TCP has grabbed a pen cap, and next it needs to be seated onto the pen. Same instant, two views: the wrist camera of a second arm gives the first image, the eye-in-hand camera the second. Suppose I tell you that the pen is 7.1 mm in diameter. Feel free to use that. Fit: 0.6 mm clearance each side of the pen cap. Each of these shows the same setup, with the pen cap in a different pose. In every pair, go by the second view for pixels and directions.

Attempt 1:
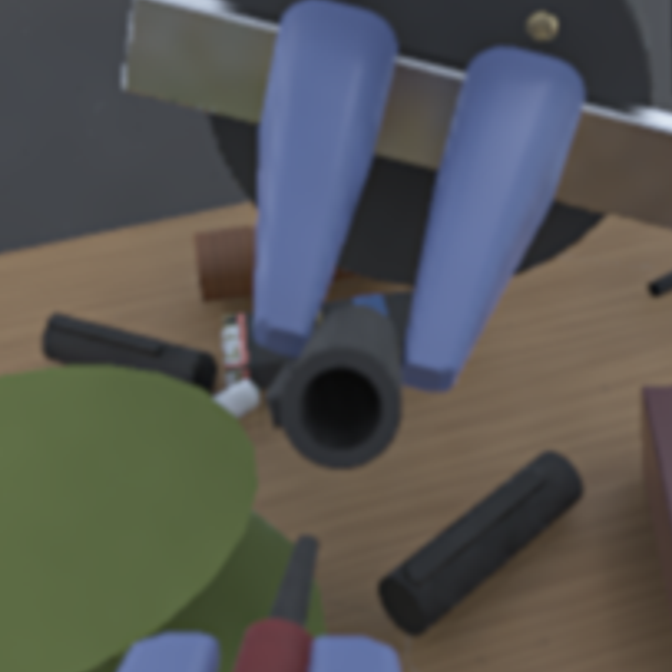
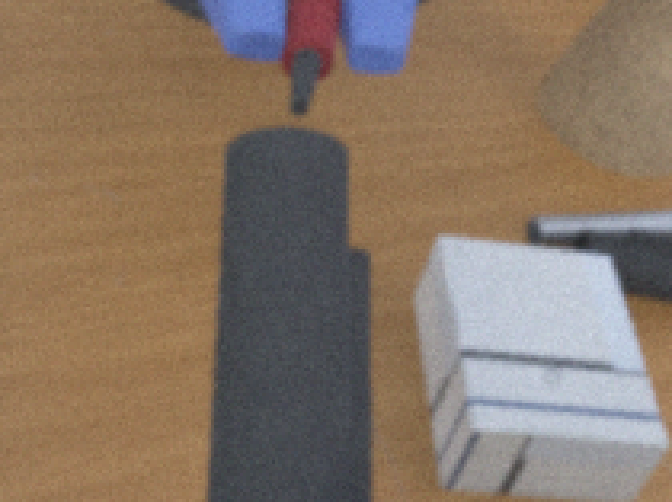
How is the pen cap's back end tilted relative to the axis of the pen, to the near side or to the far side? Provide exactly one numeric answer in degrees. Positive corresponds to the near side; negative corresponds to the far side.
-34
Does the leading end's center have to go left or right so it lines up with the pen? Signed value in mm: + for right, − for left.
0.5
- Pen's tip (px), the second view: (299,108)
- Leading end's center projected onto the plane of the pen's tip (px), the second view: (299,81)
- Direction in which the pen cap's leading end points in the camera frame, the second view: [-0.01, -0.89, 0.45]

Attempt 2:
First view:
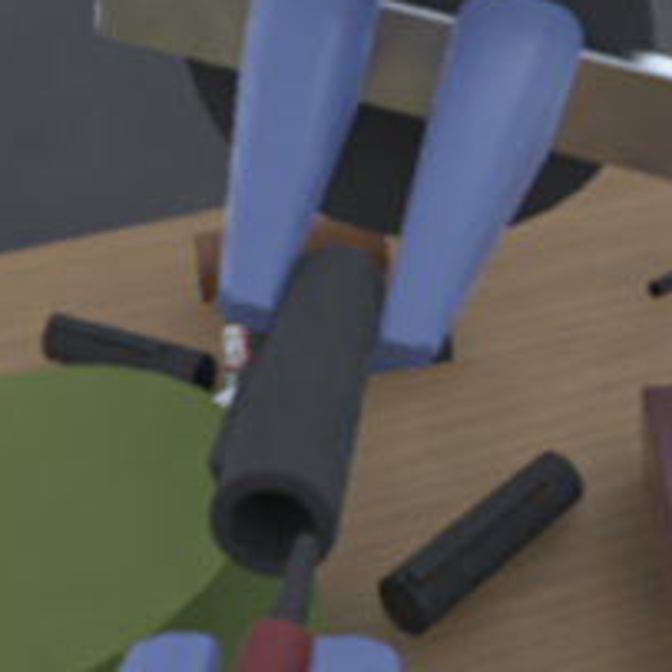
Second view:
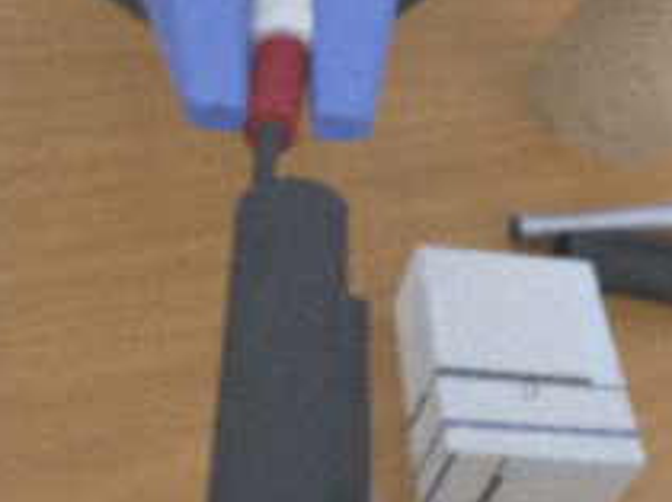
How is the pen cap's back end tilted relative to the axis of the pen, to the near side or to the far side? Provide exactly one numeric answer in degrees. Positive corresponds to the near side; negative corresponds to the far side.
-10
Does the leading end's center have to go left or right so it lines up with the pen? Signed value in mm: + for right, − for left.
-3.8
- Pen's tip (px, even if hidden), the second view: (259,192)
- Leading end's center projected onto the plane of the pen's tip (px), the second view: (293,201)
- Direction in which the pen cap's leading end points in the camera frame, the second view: [-0.01, -0.69, 0.73]

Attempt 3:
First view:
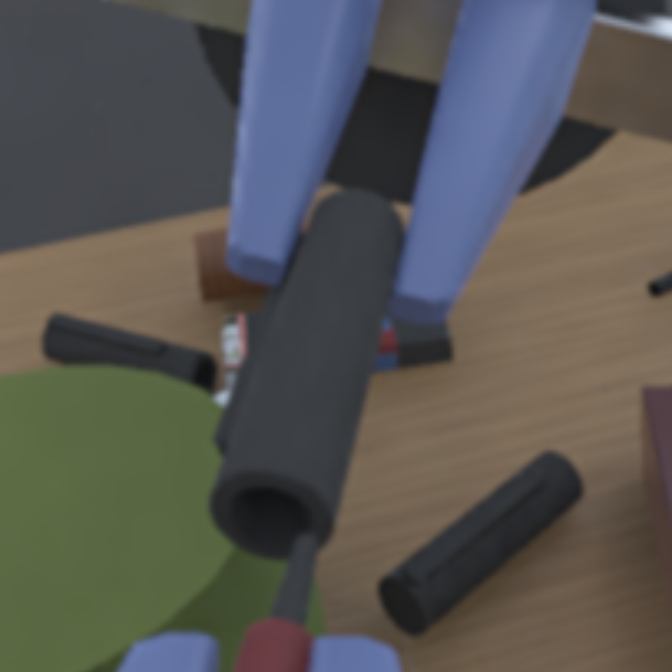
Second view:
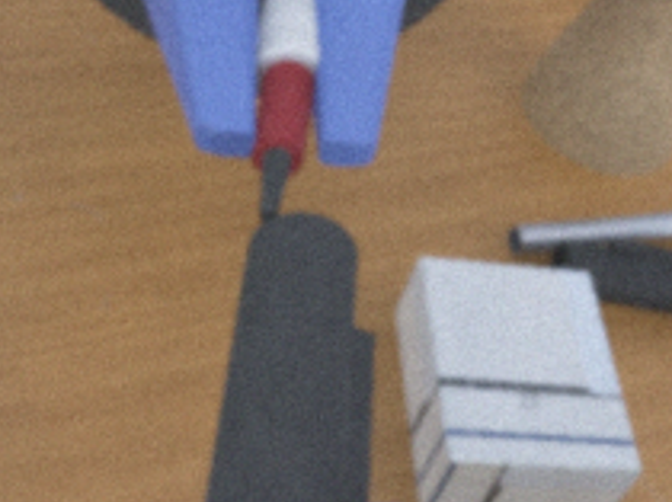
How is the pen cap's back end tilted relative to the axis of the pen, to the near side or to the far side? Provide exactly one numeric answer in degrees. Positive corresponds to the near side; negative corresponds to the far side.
0
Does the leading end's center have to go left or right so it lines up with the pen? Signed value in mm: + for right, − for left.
-4.4
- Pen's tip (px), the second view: (268,218)
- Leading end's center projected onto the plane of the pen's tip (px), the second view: (305,232)
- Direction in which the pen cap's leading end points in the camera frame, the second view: [0.02, -0.55, 0.84]

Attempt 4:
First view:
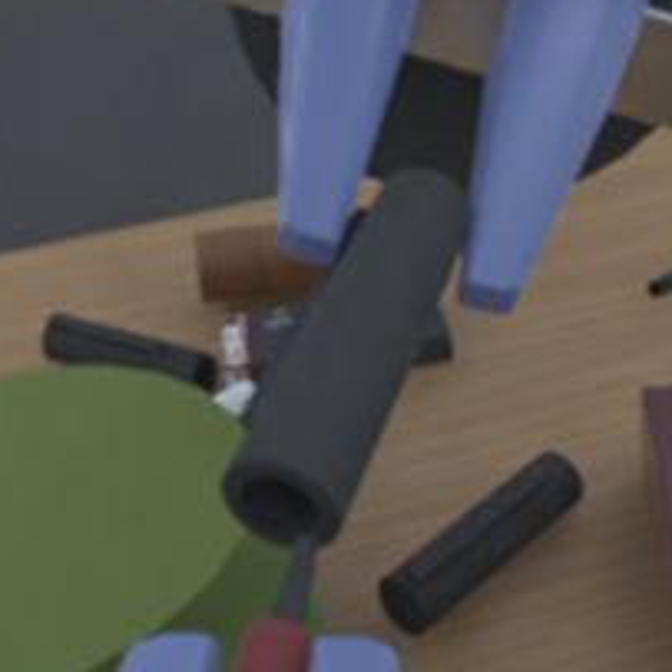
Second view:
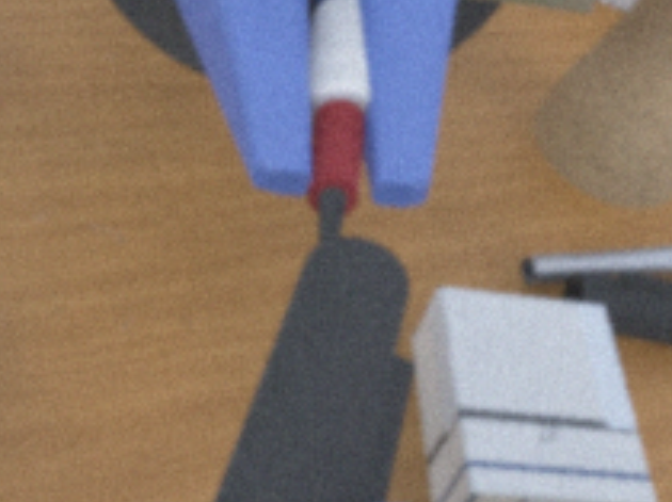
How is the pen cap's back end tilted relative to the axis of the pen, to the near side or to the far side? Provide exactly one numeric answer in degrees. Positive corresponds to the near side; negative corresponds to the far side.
5
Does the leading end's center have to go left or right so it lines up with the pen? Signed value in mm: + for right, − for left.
-3.5
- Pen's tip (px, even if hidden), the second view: (327,258)
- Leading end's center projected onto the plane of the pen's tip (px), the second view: (357,260)
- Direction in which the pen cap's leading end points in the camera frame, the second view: [0.17, -0.45, 0.88]
